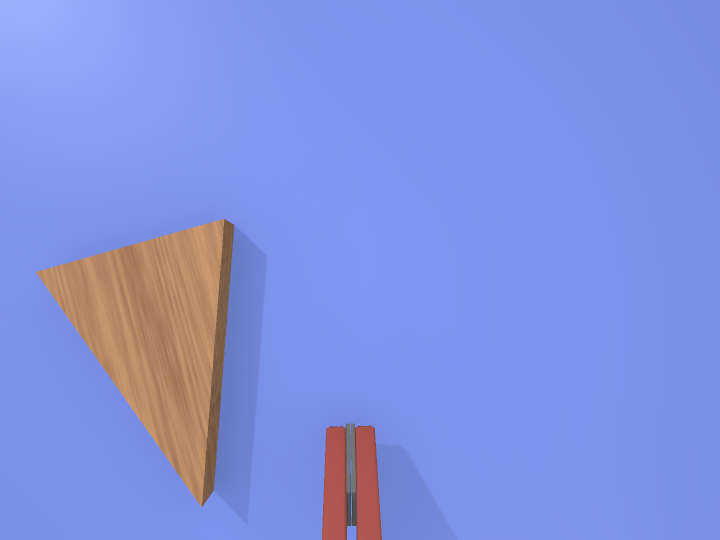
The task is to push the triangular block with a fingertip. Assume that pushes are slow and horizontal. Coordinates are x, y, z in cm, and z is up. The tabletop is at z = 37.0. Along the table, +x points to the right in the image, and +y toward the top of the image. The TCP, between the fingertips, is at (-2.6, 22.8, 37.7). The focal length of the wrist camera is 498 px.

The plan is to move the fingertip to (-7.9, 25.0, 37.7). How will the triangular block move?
It slides, and turns clockwise by about 20° (seen from above).

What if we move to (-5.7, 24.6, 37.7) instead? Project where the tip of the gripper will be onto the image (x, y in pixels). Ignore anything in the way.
(243, 375)

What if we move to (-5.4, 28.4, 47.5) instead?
(68, 147)

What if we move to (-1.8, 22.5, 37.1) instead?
(378, 443)
